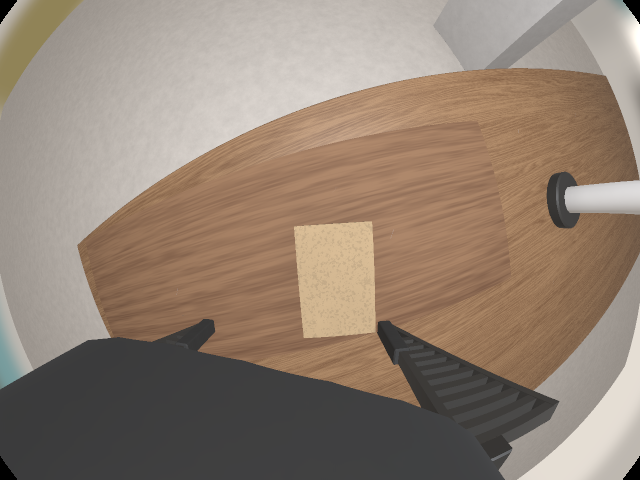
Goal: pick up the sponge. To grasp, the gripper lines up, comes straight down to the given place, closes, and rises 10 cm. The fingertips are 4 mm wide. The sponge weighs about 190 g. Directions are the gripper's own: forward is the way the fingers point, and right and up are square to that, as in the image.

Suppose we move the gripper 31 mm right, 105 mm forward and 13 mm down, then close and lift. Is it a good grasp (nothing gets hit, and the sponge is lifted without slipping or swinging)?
No.
